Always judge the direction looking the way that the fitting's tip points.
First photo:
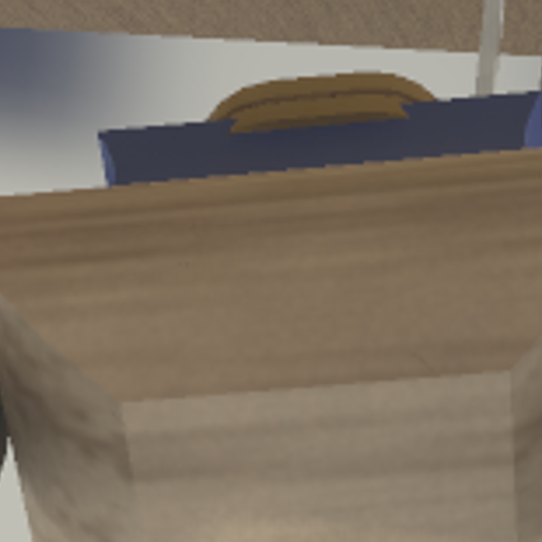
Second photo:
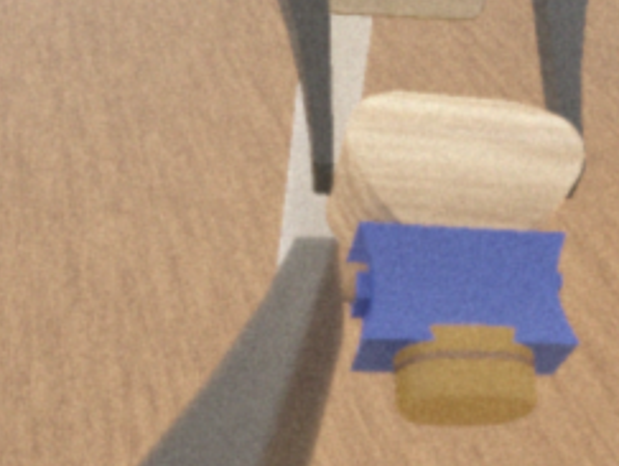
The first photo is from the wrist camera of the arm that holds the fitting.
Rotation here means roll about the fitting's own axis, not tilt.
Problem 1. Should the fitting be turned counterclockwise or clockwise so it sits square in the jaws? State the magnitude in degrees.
Clockwise, 5°
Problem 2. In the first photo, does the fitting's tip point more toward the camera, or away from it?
Away
